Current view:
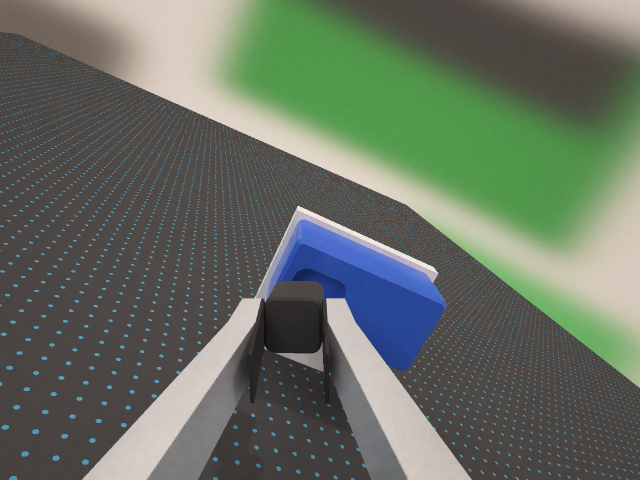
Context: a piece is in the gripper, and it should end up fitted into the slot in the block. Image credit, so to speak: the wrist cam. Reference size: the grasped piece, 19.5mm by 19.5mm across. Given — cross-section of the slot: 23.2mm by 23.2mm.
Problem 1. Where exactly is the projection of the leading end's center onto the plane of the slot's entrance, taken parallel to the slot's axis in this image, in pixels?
(299, 291)

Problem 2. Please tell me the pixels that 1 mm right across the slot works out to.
2.4

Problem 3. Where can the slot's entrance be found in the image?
(313, 298)

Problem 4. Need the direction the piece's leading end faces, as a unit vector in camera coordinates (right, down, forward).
[0.03, -0.13, 0.99]

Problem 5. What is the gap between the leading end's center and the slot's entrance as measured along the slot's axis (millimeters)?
12 mm

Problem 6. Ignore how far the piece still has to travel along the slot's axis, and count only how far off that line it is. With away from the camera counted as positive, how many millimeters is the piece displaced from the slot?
-3 mm

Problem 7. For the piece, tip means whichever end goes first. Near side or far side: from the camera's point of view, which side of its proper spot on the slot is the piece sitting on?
Near side

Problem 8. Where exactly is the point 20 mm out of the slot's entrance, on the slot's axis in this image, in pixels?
(314, 321)

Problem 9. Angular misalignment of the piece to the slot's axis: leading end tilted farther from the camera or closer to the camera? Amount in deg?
farther, 10 degrees

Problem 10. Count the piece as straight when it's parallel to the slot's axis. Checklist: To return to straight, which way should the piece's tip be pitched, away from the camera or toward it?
The tip should be pitched 10° toward the camera.

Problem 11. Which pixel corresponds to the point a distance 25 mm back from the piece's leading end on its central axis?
(292, 325)

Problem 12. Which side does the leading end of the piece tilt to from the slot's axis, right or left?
right

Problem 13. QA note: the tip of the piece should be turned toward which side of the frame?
Left

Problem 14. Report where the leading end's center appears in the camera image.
(298, 304)

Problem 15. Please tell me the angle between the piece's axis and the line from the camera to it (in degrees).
17 degrees

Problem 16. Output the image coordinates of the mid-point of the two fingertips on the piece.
(293, 319)

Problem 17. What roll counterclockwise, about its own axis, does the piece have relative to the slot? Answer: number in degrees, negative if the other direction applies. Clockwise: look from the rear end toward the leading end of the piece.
25

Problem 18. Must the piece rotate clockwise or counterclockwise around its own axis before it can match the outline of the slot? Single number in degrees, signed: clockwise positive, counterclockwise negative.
25

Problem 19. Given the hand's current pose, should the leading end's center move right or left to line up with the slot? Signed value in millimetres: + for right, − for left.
6

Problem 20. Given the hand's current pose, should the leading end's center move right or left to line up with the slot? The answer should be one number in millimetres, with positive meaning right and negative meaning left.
6
